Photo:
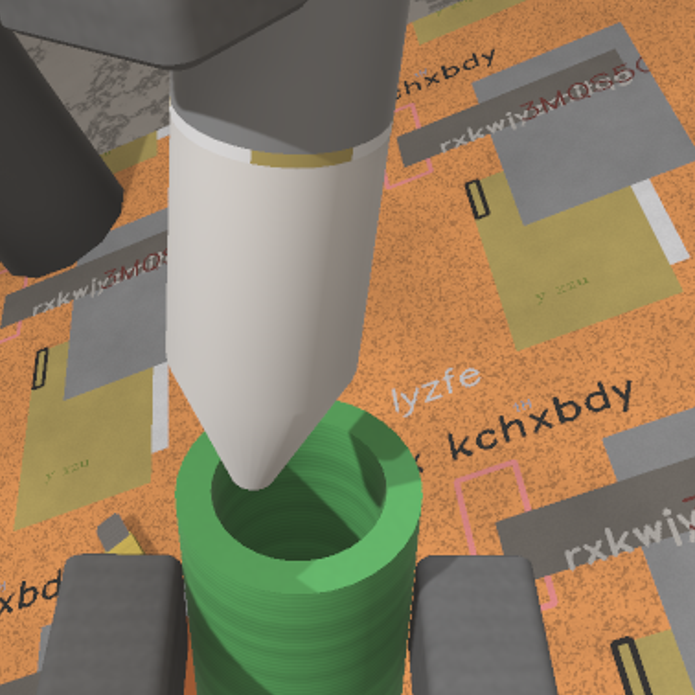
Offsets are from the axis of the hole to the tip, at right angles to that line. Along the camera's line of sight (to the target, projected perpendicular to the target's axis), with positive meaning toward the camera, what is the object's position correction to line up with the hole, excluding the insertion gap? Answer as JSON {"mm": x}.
{"mm": -3.6}
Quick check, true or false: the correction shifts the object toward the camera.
False
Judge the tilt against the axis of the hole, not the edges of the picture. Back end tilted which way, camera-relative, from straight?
Away from the camera.
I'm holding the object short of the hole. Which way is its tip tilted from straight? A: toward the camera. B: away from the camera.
A
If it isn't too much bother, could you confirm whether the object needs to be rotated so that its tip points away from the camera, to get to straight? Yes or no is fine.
Yes
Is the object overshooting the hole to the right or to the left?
left
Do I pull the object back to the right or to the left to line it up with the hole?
right
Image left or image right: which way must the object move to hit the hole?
Image right
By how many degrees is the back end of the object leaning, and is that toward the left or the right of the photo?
5°, toward the right.
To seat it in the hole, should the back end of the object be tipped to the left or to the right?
left
